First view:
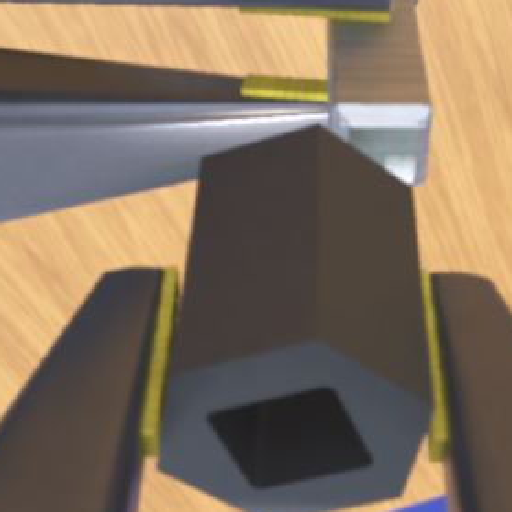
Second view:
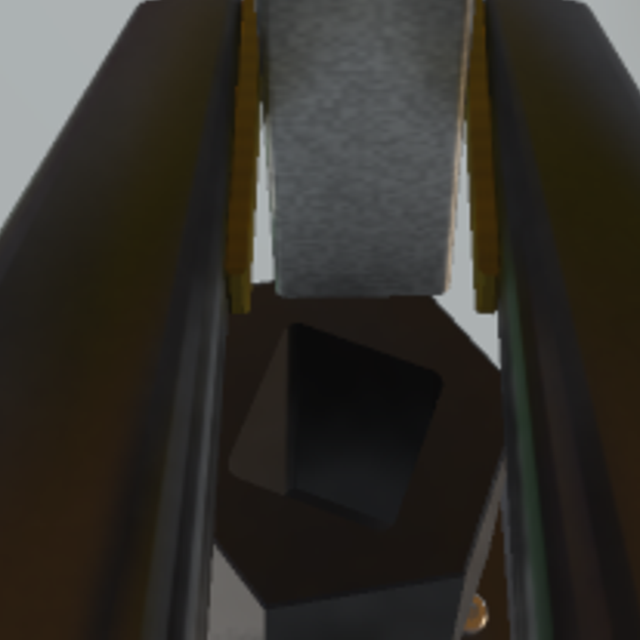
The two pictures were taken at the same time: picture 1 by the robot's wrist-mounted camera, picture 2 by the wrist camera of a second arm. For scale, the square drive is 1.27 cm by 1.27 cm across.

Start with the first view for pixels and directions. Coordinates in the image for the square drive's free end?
[381, 154]

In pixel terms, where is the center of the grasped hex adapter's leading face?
[297, 215]

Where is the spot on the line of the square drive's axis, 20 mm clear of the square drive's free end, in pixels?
[391, 259]

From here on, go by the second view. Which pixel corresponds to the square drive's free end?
[361, 230]

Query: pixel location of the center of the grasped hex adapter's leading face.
[337, 422]

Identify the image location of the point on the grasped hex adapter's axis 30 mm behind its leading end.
[329, 566]

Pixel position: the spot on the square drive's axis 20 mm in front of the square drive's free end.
[360, 347]

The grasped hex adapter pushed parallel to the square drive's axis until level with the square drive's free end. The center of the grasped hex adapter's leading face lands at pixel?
[336, 364]

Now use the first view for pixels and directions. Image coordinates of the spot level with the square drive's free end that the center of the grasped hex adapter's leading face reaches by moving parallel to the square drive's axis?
[298, 165]

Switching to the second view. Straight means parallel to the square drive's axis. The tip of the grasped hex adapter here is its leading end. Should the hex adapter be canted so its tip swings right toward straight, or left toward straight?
Left

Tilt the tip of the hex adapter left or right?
Left

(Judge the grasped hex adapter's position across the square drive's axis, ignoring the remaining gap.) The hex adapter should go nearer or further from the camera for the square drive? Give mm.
Further, 10.6 mm.

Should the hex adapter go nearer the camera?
No

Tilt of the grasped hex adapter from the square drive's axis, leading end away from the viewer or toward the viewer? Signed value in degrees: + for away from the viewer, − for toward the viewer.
0.7

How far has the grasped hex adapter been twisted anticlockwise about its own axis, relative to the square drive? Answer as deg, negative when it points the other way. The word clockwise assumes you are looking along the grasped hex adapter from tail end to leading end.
21.3

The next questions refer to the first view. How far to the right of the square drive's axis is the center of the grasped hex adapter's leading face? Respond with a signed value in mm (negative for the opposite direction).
-10.7

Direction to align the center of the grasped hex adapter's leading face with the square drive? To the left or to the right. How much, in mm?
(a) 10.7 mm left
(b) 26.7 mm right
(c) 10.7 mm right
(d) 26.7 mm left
c
